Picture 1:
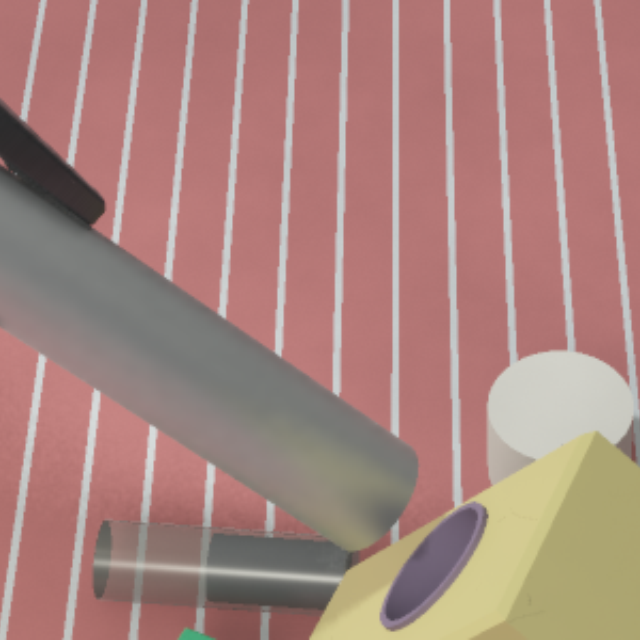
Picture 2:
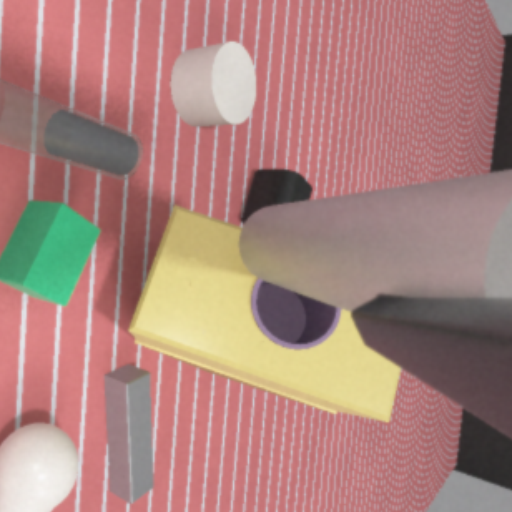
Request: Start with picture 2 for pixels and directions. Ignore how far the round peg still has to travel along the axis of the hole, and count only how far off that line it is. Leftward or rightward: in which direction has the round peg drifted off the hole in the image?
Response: Leftward

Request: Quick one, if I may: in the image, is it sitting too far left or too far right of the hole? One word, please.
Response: left

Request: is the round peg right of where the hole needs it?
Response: no

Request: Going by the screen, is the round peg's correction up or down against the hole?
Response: The correction is down on the screen.

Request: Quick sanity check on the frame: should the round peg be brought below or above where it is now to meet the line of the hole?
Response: Below

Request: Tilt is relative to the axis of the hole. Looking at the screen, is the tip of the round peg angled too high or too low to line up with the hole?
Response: Too high

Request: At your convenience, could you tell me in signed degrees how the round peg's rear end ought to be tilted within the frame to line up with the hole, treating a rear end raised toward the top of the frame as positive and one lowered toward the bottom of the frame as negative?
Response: +16.3°

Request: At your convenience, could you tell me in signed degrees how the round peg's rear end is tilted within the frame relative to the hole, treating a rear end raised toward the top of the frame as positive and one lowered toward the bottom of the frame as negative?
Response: -16.3°

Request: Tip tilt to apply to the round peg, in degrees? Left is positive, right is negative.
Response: -5.6°

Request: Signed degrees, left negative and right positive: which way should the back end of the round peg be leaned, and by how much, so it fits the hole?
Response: -5.6°
